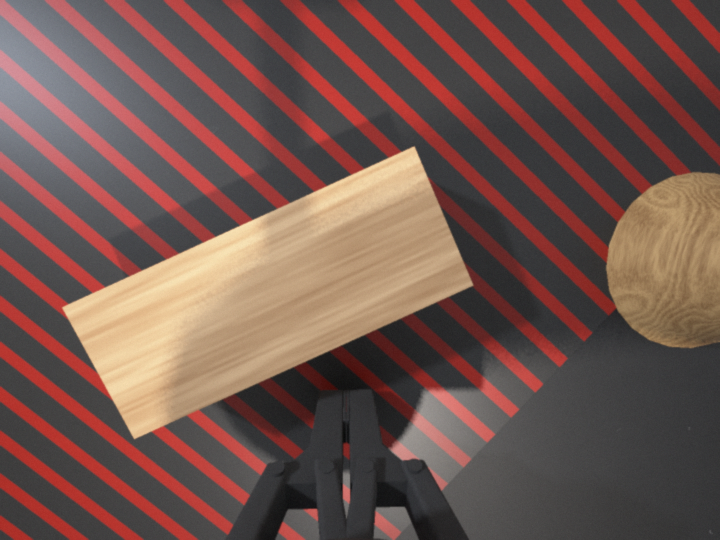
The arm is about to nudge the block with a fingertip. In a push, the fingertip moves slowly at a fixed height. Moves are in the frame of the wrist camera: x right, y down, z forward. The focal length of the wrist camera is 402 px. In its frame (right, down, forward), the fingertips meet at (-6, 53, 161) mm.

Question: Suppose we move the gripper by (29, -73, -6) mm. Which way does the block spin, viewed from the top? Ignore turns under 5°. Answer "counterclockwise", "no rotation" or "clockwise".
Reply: counterclockwise
